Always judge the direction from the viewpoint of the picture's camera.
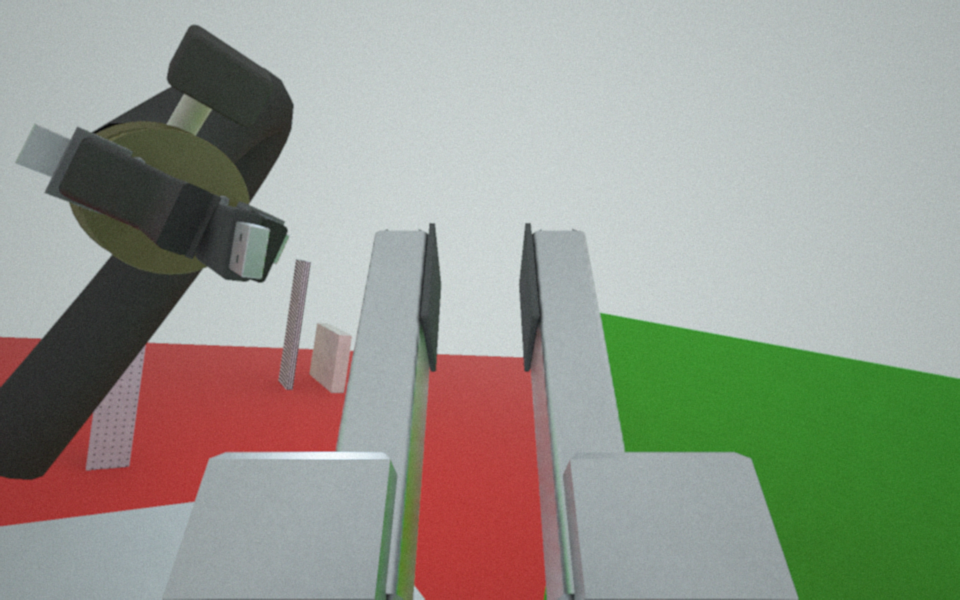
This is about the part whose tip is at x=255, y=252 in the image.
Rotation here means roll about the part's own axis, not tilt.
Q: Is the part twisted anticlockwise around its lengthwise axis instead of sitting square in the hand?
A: Yes
